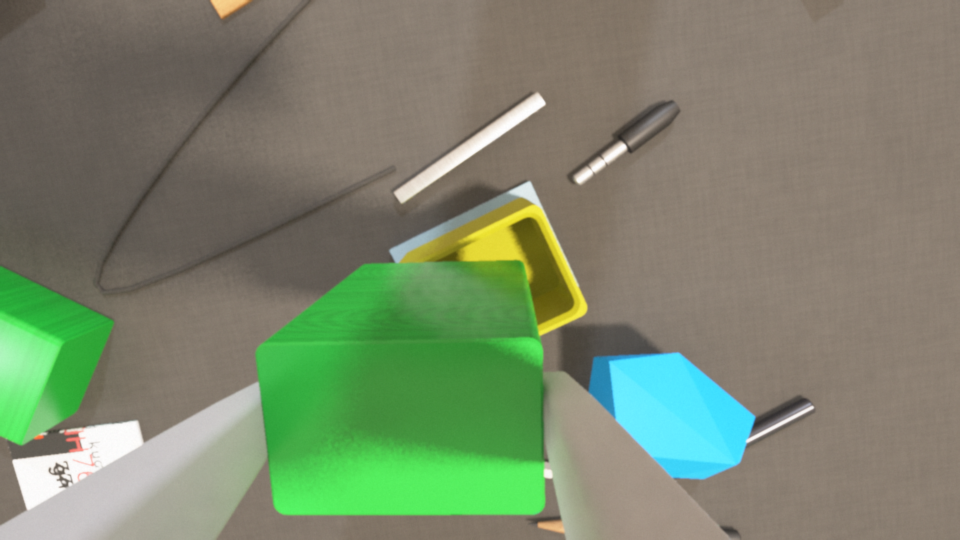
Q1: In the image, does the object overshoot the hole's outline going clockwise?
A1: Yes.

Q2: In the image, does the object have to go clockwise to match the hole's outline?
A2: No.

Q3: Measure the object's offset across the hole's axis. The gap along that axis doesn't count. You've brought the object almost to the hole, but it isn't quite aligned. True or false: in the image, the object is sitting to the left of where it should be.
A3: True

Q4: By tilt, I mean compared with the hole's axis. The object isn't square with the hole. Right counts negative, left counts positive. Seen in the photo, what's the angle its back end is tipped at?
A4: 2°

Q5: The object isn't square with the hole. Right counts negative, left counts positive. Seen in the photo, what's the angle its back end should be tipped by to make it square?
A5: -2°

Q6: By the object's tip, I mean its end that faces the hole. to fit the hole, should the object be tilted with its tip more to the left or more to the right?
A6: left

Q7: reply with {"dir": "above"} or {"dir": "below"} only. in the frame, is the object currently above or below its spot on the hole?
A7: {"dir": "below"}

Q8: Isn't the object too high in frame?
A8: No
